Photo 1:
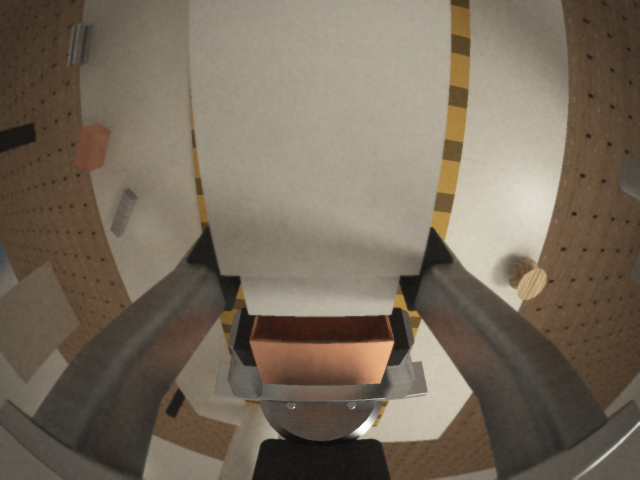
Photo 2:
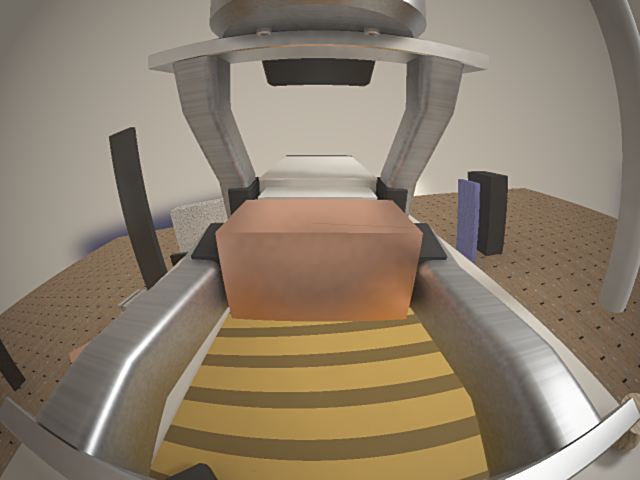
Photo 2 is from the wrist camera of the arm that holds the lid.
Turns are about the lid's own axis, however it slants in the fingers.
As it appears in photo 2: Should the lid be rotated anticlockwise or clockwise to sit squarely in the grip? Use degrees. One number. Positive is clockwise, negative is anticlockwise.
0

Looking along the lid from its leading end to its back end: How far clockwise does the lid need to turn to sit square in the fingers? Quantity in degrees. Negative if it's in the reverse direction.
0
